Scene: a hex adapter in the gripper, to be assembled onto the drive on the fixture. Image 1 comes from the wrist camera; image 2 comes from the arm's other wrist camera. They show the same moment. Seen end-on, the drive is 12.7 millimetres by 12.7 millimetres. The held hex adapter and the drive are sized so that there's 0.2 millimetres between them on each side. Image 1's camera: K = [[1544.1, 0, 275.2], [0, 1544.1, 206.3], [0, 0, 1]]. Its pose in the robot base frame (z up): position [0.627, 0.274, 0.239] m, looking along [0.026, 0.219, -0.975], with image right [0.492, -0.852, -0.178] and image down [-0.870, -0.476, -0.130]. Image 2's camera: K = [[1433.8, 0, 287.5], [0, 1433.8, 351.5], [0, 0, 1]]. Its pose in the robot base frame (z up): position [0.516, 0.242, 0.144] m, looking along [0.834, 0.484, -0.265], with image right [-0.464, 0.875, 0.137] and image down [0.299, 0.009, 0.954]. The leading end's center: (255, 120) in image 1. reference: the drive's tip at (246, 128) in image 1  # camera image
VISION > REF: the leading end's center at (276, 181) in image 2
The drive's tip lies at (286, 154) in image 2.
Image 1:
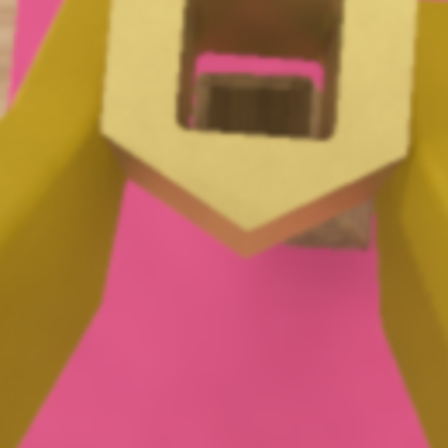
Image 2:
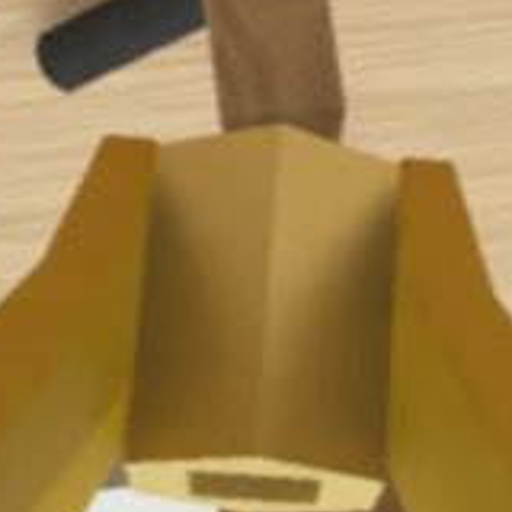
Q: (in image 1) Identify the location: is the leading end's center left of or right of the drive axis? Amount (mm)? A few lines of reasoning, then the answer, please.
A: Leading end at (255, 120), drive at (246, 128)
Gap along the axis ≈ 2.7 mm
Pushed straight on, it lands at (260, 125)
Its miss has a component of 14.2 px right
Scale that way ≈ 9.42 px/mm
Offset = 14.2 / 9.42 = 1.5 mm
=> Right, 1.5 mm
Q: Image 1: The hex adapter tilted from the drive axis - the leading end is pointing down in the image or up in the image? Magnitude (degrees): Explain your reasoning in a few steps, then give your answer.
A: Leading end at (255, 120)
30 mm back along its center line: (260, 63)
If it were straight, that would be at (187, 54)
The difference has a component of 10.8 px down in the image
At about 11.74 px/mm, that's 10.8 / 11.74 = 0.9 mm
Its rear end leans asin(0.9 / 30) = 2° that way, so its leading end points up in the image
=> Up, 2 degrees
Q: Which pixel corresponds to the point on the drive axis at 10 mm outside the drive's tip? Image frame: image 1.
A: (226, 110)
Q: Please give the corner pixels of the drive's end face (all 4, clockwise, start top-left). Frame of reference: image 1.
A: (201, 77), (299, 81), (292, 180), (193, 176)
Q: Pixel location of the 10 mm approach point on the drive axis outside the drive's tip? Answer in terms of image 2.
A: (299, 242)
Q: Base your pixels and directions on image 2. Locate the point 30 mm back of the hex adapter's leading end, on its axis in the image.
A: (255, 457)
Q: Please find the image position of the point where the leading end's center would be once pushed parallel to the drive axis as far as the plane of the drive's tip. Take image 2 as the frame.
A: (272, 157)
